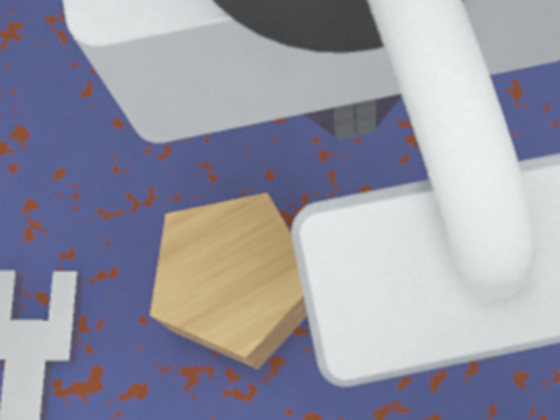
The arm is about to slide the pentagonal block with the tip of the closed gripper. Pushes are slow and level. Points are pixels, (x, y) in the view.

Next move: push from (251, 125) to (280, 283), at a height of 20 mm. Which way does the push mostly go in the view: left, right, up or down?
down

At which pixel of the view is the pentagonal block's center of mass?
(236, 281)

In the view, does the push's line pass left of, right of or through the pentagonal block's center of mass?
Right of it

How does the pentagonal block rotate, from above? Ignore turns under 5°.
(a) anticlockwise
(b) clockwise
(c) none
b
